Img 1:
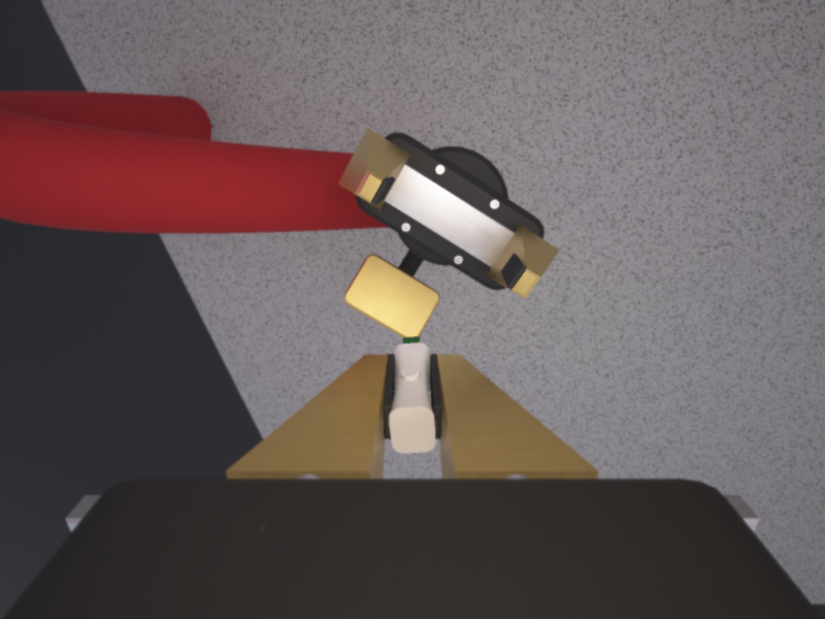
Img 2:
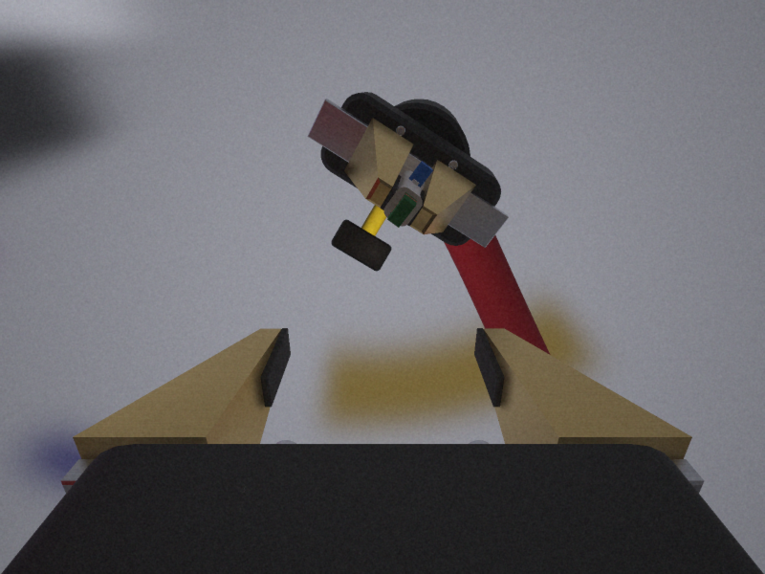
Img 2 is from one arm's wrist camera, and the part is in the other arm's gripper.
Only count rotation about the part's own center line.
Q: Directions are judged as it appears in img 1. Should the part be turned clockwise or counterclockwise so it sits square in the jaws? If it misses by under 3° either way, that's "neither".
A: Clockwise
